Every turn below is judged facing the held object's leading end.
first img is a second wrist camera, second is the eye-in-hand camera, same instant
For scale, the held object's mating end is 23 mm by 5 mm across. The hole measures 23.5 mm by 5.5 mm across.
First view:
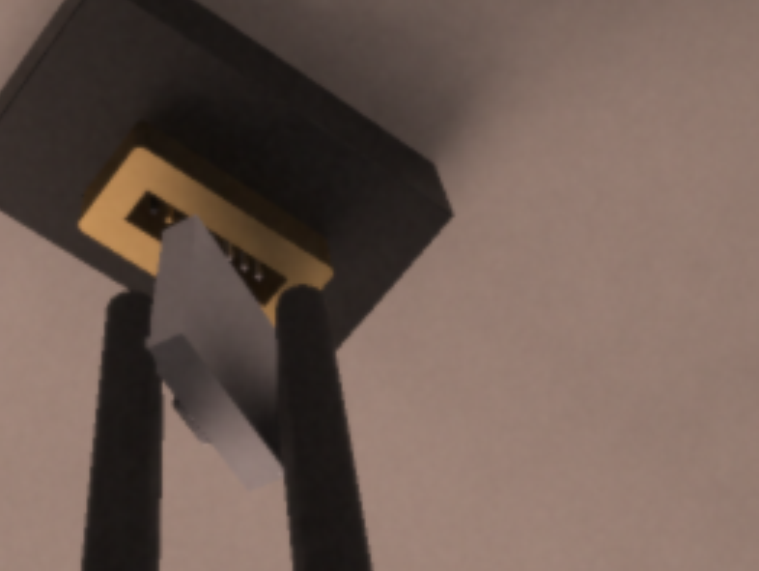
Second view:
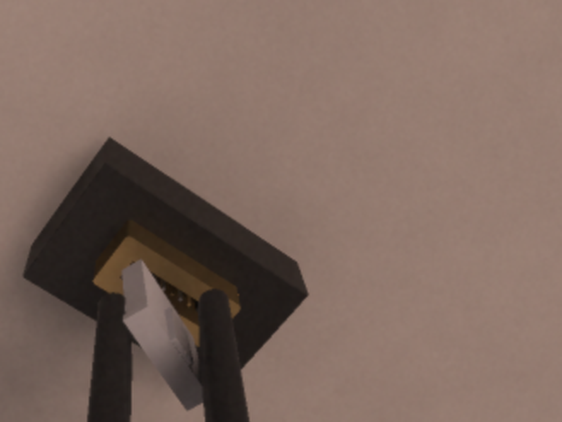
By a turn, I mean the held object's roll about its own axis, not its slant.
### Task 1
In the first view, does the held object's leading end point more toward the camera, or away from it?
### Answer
Away
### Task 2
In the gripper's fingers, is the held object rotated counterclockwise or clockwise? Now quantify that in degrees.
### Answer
Clockwise, 29°
